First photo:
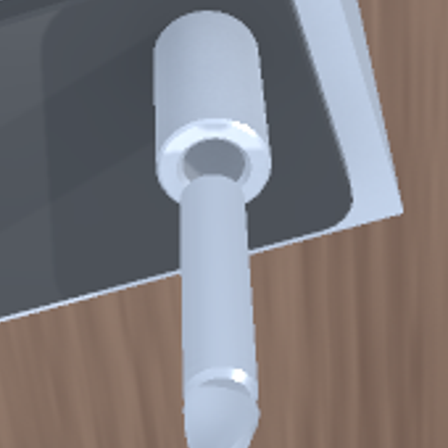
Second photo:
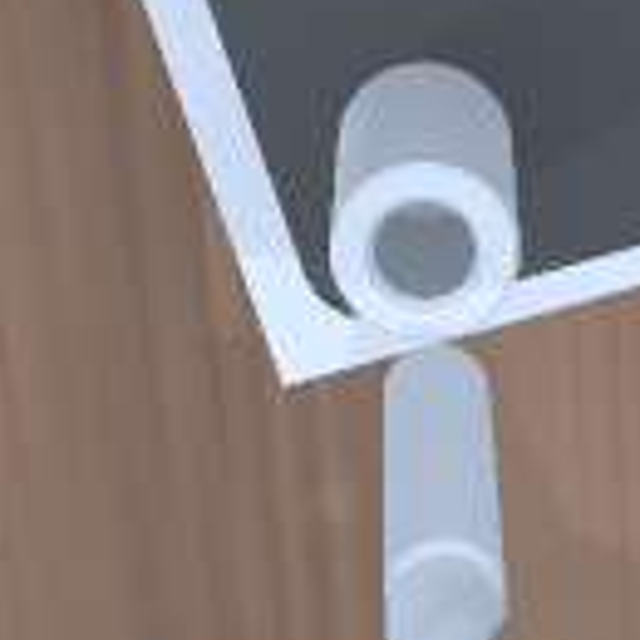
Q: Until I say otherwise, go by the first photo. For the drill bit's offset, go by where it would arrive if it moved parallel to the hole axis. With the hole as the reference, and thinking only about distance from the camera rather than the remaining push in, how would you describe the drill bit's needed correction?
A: Further from the camera
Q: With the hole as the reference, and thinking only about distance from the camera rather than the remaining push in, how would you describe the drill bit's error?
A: Closer to the camera than the target
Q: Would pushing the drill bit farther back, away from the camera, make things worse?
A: No
